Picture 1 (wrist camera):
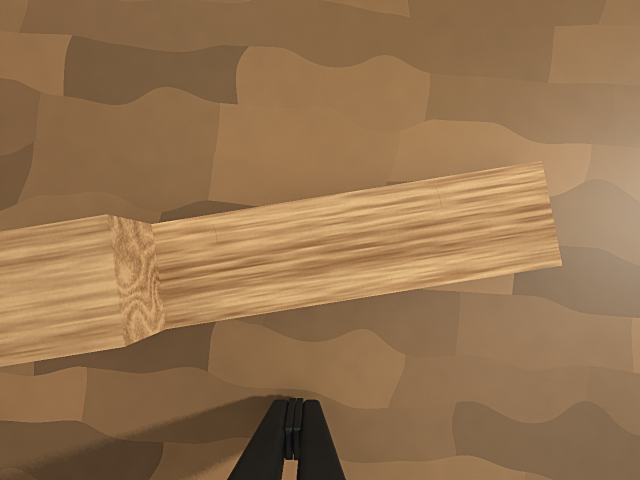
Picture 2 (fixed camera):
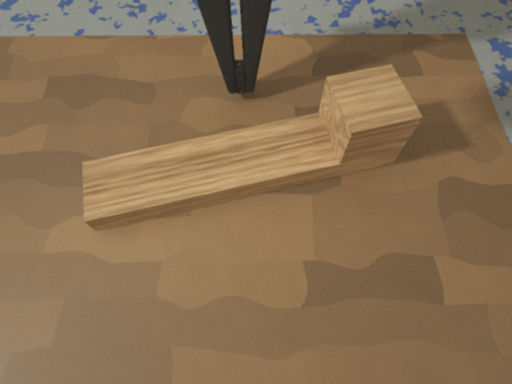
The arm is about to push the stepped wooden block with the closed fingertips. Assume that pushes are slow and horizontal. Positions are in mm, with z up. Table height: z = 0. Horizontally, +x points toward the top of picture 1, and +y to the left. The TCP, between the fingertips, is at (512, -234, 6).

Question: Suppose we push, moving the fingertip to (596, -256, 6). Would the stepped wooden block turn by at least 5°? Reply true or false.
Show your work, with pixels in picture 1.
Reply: The push goes from (296, 411) to (356, 173).
In picture 1, it goes mostly up.
The center of mass is at (243, 262). Projected to the push's height, it's at (248, 262).
The push's line passes right of the center of mass.
Pushing up, right of the center of mass, turns it counterclockwise.
Answer: true
